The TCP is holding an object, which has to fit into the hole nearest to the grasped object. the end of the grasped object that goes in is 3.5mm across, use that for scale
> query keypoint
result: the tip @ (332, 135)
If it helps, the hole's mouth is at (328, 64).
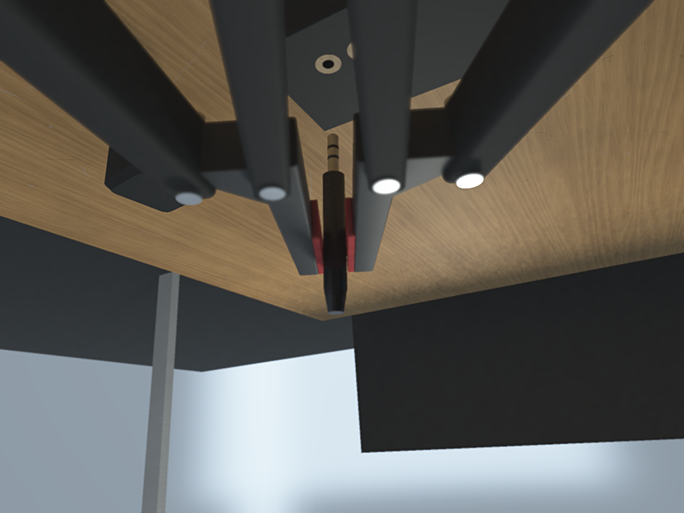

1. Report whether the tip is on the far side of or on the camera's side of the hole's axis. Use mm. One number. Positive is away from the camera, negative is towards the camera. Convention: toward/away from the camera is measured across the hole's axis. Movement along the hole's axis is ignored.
0.0
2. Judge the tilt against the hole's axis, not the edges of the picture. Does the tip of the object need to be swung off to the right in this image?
No.
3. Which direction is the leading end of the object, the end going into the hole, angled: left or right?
right
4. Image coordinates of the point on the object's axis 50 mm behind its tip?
(335, 292)
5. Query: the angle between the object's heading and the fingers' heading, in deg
91 deg
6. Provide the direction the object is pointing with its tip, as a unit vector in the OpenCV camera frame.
[-0.02, -0.95, 0.33]
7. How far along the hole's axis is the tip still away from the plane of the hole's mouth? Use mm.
27.8 mm
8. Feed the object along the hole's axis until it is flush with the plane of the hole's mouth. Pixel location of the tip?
(328, 64)
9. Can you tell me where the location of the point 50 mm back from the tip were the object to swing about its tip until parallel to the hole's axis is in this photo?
(342, 290)
